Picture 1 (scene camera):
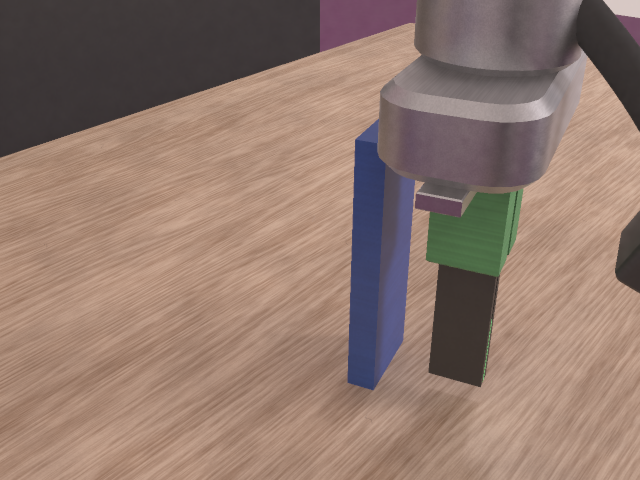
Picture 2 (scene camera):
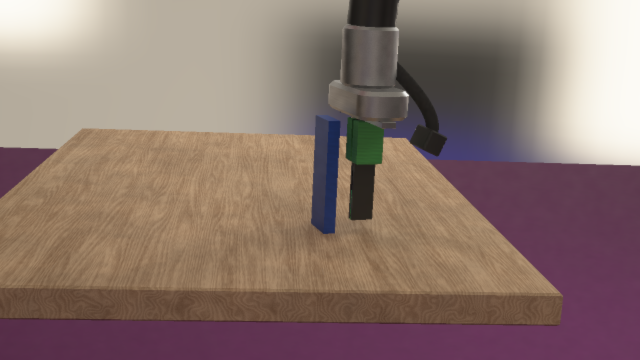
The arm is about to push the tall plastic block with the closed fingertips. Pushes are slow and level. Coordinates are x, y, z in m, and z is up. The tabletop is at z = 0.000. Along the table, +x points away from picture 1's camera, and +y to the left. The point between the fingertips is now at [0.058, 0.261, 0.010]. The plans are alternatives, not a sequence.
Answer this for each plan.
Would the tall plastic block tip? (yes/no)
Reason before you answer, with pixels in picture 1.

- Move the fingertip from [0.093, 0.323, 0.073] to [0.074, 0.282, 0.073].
Center of mass: [382, 253]
Path: [316, 209] to [414, 230]
The push is 0.073 m up, and the edge of the base is 0.006 m past the center of mass.
Tipping takes table friction over about 0.1, and most tables have more.
Answer: yes

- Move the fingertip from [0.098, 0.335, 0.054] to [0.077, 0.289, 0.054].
Center of mass: [382, 253]
Path: [290, 241] to [394, 265]
The push is 0.054 m up, and the edge of the base is 0.006 m past the center of mass.
Tipping takes table friction over about 0.1, and most tables have more.
Answer: yes
